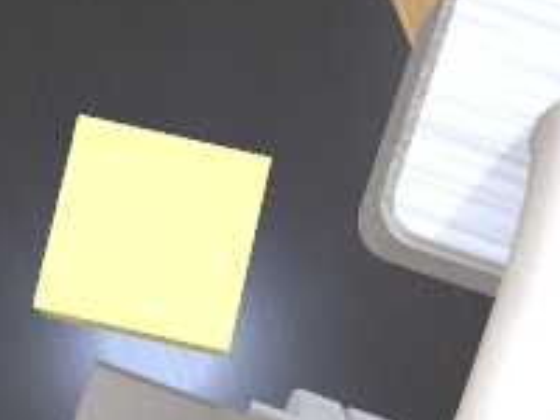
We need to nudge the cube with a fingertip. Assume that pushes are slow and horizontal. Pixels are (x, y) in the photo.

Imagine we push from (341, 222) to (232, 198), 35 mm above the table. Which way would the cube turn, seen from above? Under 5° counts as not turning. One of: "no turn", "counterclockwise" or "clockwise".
counterclockwise
